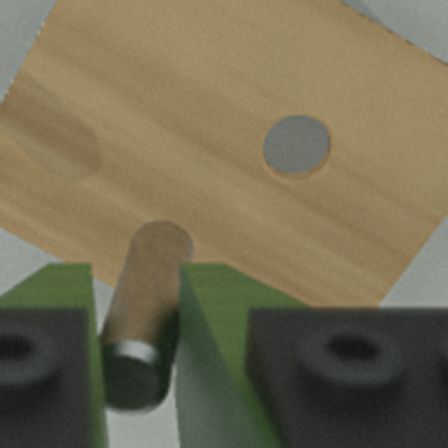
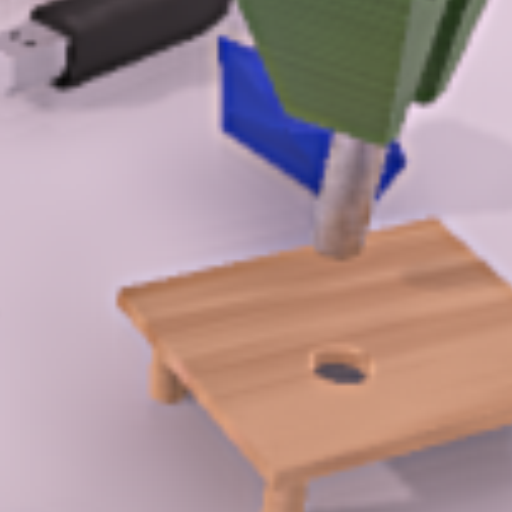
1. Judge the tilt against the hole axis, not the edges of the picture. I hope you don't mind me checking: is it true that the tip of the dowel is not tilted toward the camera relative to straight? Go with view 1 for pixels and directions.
Yes
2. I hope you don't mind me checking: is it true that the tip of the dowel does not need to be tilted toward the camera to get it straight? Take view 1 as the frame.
No
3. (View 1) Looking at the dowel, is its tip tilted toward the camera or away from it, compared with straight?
away
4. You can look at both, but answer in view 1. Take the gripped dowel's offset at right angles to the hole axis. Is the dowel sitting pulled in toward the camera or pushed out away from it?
Pushed out away from the camera, 6.9 mm.
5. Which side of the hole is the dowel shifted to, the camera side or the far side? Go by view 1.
The far side, 6.9 mm.
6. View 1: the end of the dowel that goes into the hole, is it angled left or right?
right
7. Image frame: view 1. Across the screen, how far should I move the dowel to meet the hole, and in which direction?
16.0 mm to the right
